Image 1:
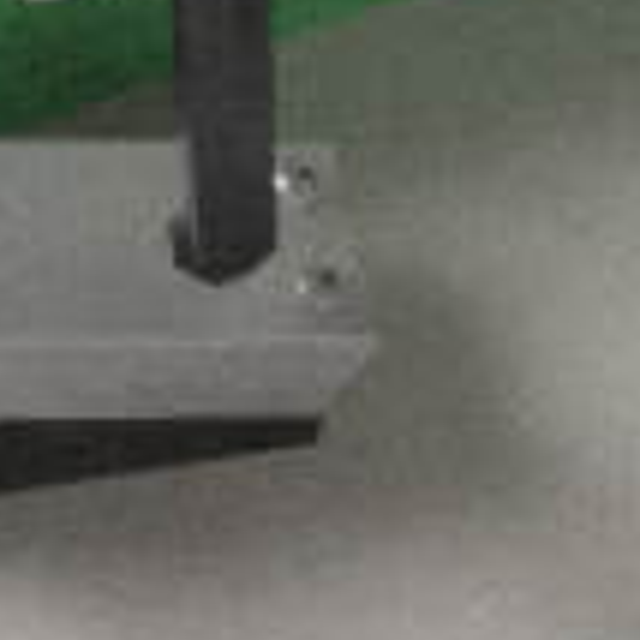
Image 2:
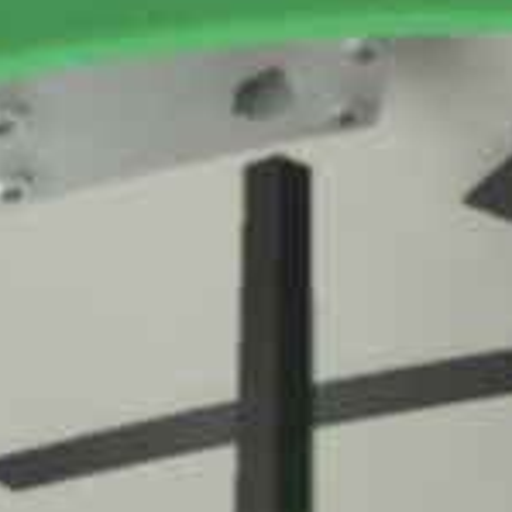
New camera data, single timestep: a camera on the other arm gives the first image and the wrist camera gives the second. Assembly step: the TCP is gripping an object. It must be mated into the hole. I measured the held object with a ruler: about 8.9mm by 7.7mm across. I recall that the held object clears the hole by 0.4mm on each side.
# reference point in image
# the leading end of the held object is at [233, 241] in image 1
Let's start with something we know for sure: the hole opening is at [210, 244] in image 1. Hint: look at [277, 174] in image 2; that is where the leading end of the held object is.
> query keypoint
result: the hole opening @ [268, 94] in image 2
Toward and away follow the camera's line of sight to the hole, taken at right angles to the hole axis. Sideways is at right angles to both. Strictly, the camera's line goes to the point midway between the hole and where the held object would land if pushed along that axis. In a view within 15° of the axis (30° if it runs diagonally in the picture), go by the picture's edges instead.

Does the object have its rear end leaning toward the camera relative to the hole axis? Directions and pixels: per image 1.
Yes

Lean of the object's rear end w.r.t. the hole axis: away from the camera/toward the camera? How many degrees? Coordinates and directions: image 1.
Toward, 14°

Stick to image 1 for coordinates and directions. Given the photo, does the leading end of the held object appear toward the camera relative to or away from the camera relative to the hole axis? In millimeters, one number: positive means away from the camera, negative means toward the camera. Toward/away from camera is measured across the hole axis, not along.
-4.5

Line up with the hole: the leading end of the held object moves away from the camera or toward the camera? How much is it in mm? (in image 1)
Away, 4.5 mm

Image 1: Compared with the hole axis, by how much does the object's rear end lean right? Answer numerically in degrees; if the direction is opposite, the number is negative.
-17

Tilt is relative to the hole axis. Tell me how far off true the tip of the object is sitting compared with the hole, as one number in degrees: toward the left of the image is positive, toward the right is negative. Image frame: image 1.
-17°

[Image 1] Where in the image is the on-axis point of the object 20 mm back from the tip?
[227, 139]

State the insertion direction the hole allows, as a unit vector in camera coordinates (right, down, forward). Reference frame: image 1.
[-0.29, 0.38, 0.88]

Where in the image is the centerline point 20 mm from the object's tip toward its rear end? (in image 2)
[275, 317]

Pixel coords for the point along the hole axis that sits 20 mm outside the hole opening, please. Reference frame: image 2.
[335, 224]

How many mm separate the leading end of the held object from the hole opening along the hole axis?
8.6 mm

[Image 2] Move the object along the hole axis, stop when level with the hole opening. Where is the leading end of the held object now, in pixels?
[250, 121]

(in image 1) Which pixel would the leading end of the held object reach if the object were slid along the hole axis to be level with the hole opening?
[203, 284]

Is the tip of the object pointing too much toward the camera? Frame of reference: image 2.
No
